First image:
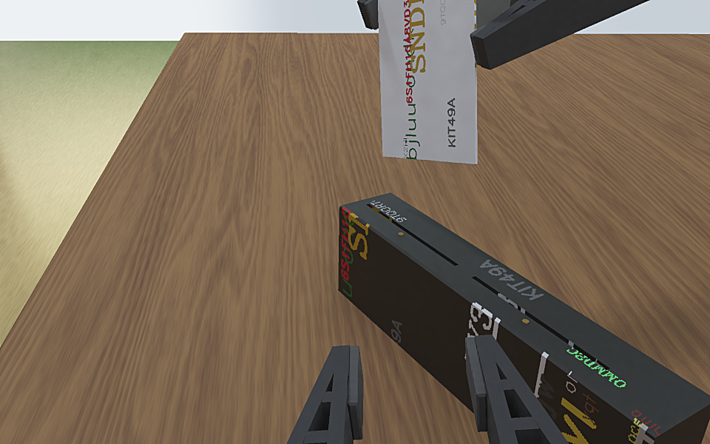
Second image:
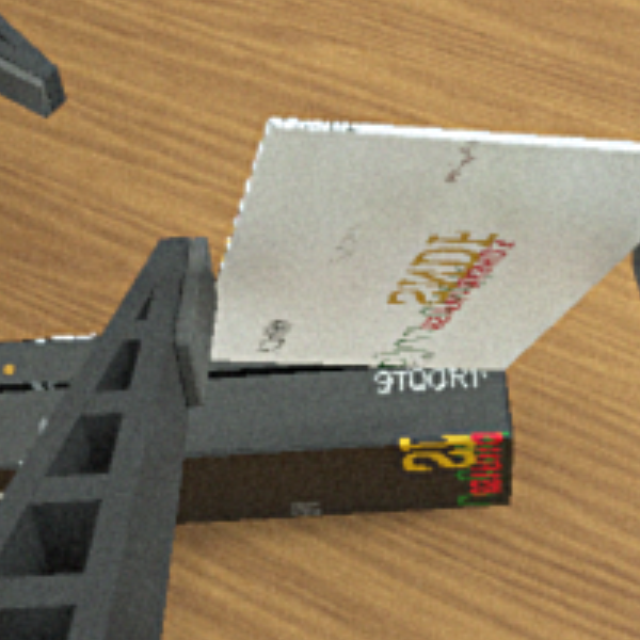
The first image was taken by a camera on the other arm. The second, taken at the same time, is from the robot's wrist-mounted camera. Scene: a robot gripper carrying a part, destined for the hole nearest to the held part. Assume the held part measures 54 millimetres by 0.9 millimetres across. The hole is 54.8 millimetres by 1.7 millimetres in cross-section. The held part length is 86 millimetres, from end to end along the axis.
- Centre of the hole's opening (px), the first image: x=408, y=232
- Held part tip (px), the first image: x=425, y=160
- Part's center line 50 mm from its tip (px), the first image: x=422, y=18
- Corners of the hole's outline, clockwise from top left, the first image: x=366, y=205, x=370, y=204, x=457, y=263, x=453, y=265
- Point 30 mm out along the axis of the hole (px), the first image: x=413, y=156
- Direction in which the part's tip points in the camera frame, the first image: [0.04, 0.98, 0.18]
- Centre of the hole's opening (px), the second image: x=331, y=366
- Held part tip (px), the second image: x=349, y=362
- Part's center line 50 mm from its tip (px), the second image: x=425, y=255
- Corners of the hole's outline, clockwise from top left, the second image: x=193, y=371, x=472, y=353, x=473, y=361, x=193, y=380
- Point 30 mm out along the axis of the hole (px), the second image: x=315, y=297
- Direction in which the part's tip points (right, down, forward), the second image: [-0.18, 0.53, 0.83]
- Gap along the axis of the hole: 2.49 cm
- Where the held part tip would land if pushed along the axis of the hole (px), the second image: x=361, y=416
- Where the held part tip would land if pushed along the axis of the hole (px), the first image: x=421, y=220
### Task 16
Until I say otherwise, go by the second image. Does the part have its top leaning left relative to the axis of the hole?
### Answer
No
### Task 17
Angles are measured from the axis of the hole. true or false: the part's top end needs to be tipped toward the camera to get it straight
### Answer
false
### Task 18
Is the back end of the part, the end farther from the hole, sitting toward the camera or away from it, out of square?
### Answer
Toward the camera
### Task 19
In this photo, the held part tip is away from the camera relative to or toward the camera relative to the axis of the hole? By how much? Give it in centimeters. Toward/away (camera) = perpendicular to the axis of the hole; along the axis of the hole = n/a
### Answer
Toward, 1.06 cm
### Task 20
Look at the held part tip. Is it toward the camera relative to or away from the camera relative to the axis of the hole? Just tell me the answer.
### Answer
Toward
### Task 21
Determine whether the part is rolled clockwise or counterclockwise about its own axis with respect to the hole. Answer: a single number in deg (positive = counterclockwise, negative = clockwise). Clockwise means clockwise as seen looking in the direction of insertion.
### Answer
0
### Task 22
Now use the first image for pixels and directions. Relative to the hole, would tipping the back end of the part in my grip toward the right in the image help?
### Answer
Yes
